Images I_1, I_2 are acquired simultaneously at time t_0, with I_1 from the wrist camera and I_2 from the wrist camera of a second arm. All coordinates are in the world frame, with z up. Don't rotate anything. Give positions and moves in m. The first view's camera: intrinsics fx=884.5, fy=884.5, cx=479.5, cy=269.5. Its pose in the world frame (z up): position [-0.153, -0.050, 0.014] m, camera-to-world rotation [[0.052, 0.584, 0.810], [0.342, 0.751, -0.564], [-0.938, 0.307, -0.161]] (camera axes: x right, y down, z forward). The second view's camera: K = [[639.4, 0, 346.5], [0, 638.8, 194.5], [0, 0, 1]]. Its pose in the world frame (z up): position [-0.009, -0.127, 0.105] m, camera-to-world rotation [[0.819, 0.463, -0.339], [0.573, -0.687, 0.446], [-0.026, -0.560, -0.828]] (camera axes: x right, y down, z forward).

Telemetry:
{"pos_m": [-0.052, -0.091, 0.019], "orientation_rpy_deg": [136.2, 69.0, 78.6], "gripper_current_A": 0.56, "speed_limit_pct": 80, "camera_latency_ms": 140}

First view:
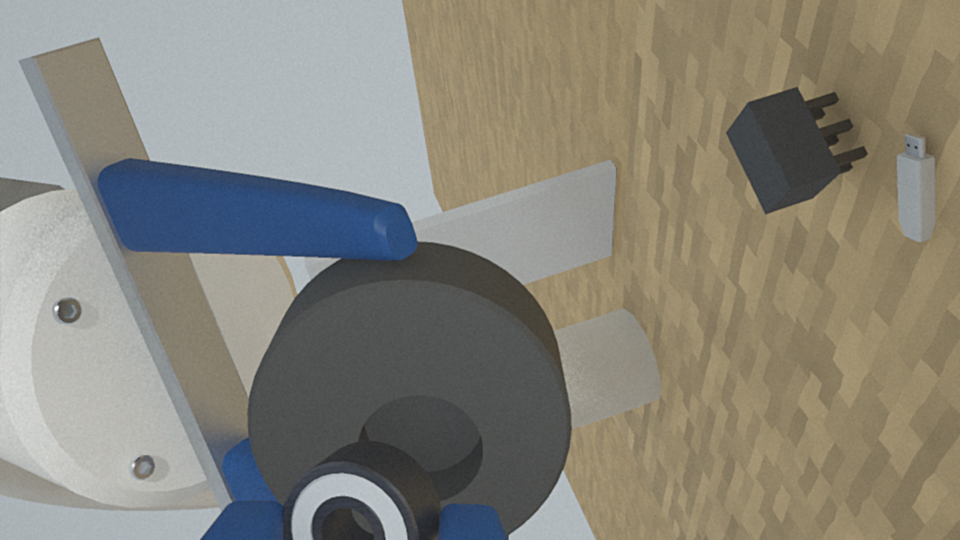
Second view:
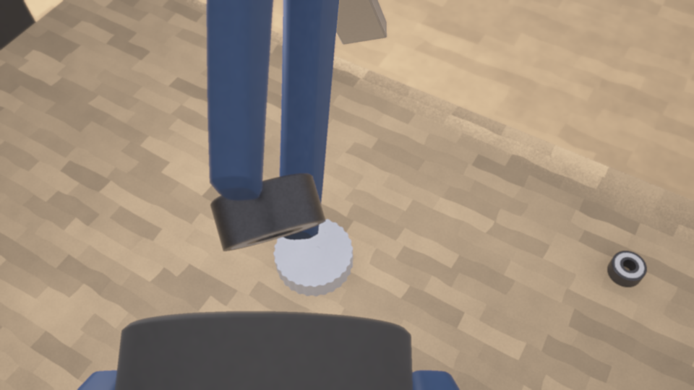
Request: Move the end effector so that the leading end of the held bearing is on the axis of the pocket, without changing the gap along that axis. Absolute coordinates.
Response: [-0.051, -0.089, 0.015]
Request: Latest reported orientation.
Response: [136.2, 69.0, 78.6]
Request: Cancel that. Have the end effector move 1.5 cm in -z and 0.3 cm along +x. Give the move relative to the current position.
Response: [0.003, 0.000, -0.015]
